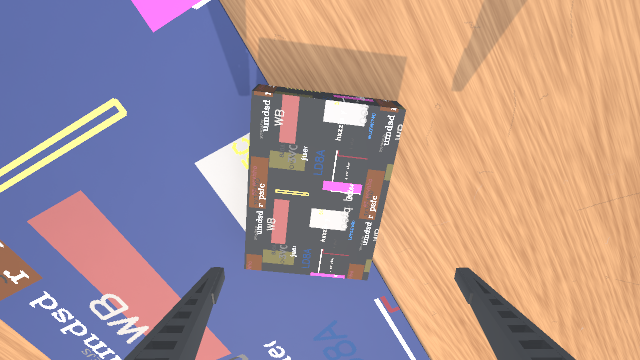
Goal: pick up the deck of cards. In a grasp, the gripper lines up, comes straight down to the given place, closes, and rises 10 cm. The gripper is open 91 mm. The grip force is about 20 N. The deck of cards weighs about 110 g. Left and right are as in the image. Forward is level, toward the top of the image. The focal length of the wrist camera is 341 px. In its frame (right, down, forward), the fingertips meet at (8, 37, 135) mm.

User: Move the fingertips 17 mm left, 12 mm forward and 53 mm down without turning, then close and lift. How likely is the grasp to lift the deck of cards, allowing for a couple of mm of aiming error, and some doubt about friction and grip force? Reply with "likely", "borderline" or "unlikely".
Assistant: likely

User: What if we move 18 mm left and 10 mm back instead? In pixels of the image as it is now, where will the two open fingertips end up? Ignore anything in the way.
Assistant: (182, 293) and (406, 293)

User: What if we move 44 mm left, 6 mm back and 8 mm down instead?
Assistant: (125, 272) and (342, 272)

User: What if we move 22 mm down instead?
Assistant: (236, 240) and (436, 240)

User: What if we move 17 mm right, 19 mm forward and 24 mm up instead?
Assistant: (252, 272) and (546, 272)

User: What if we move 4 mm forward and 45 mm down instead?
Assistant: (245, 209) and (423, 209)

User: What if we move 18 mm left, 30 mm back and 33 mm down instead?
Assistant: (211, 277) and (387, 277)

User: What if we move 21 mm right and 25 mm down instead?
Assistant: (283, 237) and (480, 237)
